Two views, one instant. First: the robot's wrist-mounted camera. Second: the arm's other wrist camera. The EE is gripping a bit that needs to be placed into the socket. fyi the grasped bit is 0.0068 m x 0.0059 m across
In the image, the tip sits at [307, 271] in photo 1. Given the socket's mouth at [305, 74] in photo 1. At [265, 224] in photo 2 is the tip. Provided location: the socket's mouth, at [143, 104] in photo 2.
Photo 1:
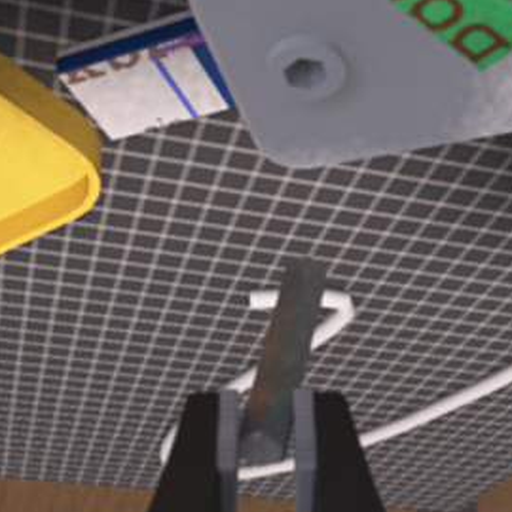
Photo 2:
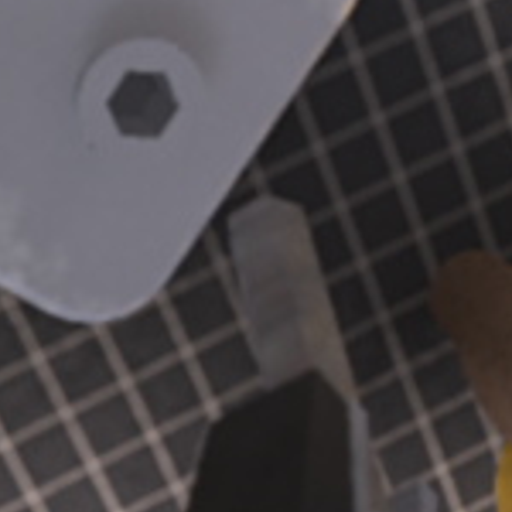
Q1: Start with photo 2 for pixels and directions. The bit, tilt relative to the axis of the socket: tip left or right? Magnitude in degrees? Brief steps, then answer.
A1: Tip at [265, 224]
10 mm back along its center line: [287, 306]
If it were straight, that would be at [306, 264]
The difference has a component of 16.6 px left
At about 12.48 px/mm, that's 16.6 / 12.48 = 1.3 mm
Its rear end leans asin(1.3 / 10) = 7° that way, so its tip points right
Final answer: 7° right

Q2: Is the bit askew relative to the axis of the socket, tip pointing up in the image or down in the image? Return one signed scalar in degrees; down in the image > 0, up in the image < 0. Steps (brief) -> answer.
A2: Tip at [265, 224]
10 mm back along its center line: [287, 306]
If it were straight, that would be at [306, 264]
The difference has a component of 43.1 px down in the image
At about 12.26 px/mm, that's 43.1 / 12.26 = 3.5 mm
Its rear end leans asin(3.5 / 10) = 20° that way, so its tip points up in the image
Final answer: -20

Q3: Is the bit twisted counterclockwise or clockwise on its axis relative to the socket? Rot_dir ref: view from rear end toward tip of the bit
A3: Clockwise

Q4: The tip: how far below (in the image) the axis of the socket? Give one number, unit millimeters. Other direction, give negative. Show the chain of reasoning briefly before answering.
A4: Tip at [265, 224], socket at [143, 104]
Gap along the axis ≈ 36.7 mm
Pushed straight in, it lands at [147, 109]
Its miss has a component of 5.7 px down in the image
Scale that way ≈ 9.99 px/mm
Offset = 5.7 / 9.99 = 0.6 mm
Final answer: +0.6

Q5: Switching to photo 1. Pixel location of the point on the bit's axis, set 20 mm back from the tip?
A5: [281, 369]

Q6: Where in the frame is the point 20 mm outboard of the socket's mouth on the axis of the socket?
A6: [308, 176]

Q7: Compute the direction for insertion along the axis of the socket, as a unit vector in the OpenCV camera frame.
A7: [-0.01, -0.91, 0.42]

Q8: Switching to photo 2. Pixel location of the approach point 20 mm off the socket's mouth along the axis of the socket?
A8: [201, 160]

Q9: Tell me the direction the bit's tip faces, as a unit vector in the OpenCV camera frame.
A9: [-0.20, -0.70, 0.69]

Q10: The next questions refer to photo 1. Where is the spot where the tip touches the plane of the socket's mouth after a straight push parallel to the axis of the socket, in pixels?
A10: [301, 74]

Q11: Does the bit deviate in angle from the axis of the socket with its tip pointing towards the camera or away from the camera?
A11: Away

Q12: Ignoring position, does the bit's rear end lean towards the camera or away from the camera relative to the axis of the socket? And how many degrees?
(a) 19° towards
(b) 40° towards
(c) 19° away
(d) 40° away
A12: a
